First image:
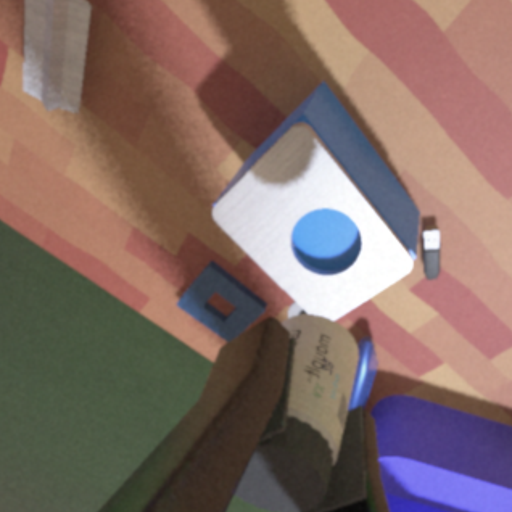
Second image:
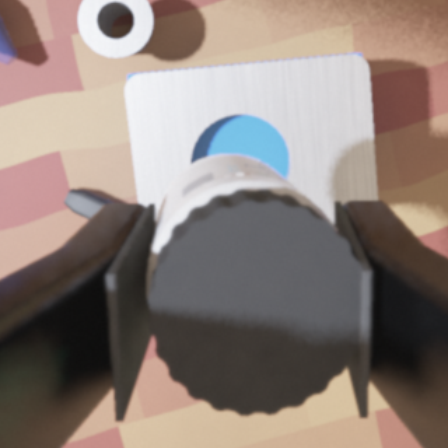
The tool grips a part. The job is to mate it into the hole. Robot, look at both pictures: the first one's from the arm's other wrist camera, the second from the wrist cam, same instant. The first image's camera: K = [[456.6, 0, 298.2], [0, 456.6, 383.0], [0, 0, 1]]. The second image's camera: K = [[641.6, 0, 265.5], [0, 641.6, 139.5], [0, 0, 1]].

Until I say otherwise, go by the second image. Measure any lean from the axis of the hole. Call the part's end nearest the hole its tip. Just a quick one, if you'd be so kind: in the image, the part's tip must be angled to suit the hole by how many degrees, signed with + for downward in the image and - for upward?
-3°

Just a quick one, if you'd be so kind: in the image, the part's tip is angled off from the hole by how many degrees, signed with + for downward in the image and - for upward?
+3°

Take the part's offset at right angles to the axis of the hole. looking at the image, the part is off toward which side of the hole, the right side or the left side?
the left side

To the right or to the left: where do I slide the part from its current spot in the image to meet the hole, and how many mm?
To the right, 5.5 mm

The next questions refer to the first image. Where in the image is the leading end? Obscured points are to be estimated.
[314, 348]

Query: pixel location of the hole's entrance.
[326, 243]

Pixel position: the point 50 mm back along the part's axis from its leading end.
[281, 447]

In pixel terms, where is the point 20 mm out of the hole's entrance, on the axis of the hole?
[321, 263]

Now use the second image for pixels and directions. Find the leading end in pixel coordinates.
[228, 222]

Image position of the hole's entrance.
[240, 163]

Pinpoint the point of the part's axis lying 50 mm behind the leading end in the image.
[250, 283]

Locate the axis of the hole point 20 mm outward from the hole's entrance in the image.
[242, 174]

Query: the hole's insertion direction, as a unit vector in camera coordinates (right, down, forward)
[-0.07, -0.13, 0.99]

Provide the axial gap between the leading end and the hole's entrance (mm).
79.1 mm

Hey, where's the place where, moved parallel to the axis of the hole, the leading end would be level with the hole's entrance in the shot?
[225, 166]

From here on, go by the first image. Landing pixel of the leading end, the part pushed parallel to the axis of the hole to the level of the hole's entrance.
[333, 251]
